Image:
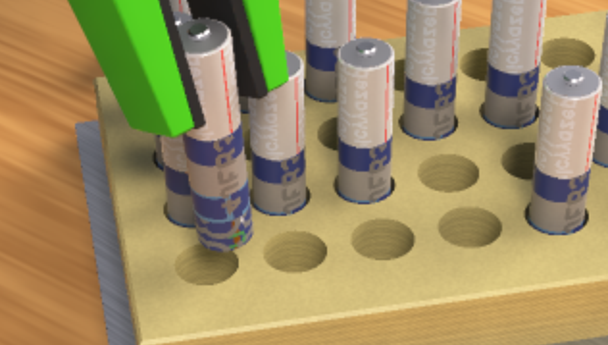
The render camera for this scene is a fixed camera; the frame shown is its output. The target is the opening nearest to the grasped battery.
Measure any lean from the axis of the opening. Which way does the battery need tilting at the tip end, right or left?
Left
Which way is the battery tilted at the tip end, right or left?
Right
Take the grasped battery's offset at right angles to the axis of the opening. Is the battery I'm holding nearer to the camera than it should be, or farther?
It's nearer than it should be.
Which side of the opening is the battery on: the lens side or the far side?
the lens side
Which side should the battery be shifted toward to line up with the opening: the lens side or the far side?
the far side
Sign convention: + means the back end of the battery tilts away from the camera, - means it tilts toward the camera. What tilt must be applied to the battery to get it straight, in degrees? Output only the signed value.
+2.0
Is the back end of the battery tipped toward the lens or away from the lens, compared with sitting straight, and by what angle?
Toward the lens, 2.0°
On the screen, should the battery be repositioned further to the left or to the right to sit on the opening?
It should be repositioned further to the left.
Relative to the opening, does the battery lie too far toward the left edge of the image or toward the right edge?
It lies too far toward the right edge.
